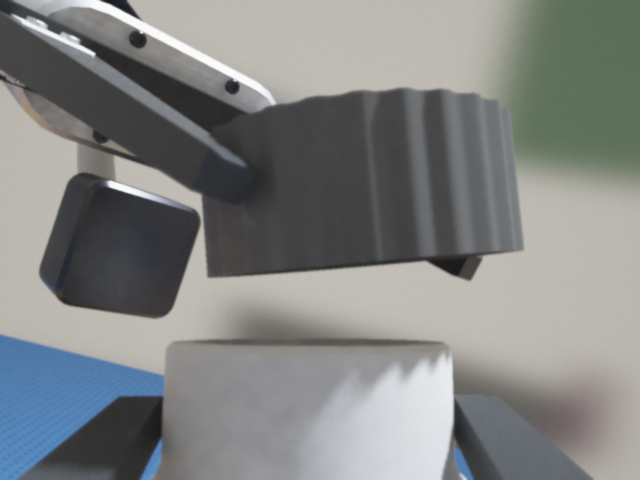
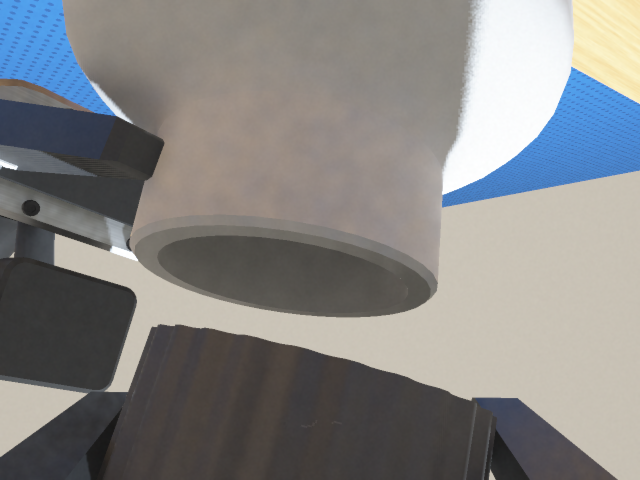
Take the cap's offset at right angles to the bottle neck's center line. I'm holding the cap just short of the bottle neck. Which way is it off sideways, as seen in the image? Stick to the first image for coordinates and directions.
Right.
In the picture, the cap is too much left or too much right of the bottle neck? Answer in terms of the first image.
Too much right
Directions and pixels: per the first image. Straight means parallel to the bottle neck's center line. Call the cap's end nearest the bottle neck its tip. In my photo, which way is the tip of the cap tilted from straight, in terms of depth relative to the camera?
Away from the camera
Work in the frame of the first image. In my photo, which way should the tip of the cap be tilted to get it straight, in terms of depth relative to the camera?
Toward the camera
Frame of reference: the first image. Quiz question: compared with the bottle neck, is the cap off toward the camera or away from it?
Away from it
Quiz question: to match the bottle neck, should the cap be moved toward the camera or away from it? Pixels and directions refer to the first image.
Toward it
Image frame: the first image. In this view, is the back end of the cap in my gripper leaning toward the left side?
Yes
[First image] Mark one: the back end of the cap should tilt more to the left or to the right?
right
